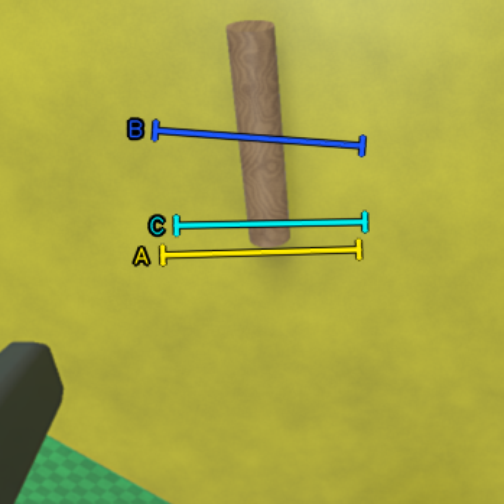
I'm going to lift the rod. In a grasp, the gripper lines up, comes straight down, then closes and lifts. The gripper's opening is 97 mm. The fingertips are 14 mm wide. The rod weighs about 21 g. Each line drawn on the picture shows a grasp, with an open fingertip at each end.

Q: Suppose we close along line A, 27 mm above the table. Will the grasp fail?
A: Yes.
